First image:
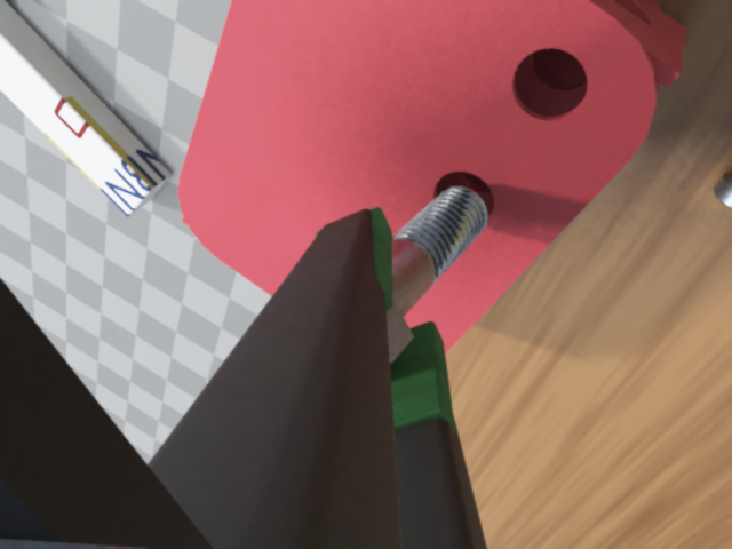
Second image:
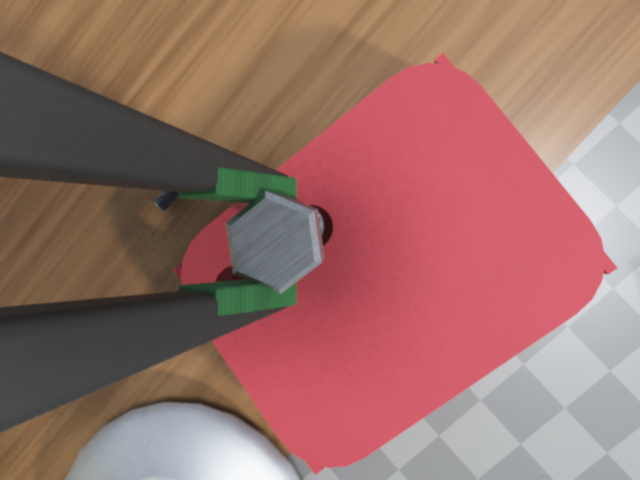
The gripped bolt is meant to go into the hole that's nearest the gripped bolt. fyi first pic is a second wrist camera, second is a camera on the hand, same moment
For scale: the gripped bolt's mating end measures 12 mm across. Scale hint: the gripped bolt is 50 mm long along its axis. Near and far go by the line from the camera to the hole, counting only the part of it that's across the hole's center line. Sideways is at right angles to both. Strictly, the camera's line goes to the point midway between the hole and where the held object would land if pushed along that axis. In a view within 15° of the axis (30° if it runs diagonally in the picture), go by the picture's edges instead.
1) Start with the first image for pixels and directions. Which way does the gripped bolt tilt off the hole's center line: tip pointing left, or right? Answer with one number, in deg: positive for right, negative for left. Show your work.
Tip at (463, 210)
20 mm back along its center line: (418, 254)
If it were straight, that would be at (432, 262)
The difference has a component of 15.5 px left
At about 5.29 px/mm, that's 15.5 / 5.29 = 2.9 mm
Its rear end leans asin(2.9 / 20) = 8° that way, so its tip points right
Answer: +8

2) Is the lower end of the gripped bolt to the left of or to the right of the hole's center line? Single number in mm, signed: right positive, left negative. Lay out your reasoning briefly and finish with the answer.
Tip at (463, 210), hole at (463, 199)
Gap along the axis ≈ 4.2 mm
Pushed straight in, it lands at (468, 201)
Its miss has a component of 5.6 px right
Scale that way ≈ 4.63 px/mm
Offset = 5.6 / 4.63 = 1.2 mm
Answer: +1.2
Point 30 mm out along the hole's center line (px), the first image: (415, 277)
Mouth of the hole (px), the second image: (310, 227)
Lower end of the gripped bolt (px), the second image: (304, 224)
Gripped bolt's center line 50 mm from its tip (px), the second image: (272, 243)
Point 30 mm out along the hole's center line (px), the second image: (283, 224)
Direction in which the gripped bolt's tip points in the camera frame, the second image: [0.10, -0.10, 0.99]
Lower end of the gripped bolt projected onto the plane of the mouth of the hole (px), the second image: (307, 225)
